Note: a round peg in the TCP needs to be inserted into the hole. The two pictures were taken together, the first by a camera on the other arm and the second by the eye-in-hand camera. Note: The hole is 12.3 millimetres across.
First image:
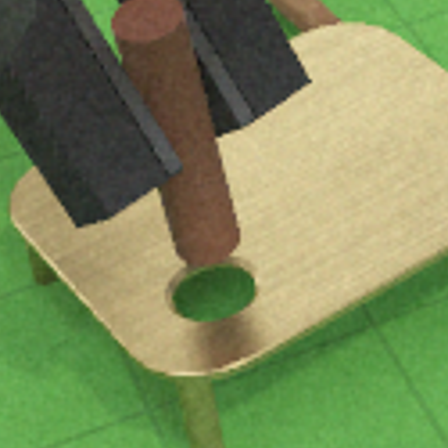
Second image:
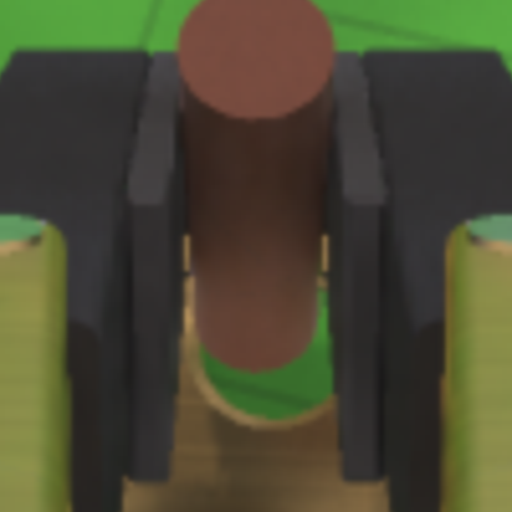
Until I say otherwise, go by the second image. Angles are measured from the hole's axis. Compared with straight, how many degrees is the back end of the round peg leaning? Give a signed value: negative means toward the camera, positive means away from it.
+3°
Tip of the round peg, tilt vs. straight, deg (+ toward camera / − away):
3°
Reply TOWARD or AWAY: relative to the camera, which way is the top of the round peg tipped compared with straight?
AWAY
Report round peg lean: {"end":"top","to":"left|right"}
{"end":"top","to":"right"}
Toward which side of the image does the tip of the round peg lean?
Left
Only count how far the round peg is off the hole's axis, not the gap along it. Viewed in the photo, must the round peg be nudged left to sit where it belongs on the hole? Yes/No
No
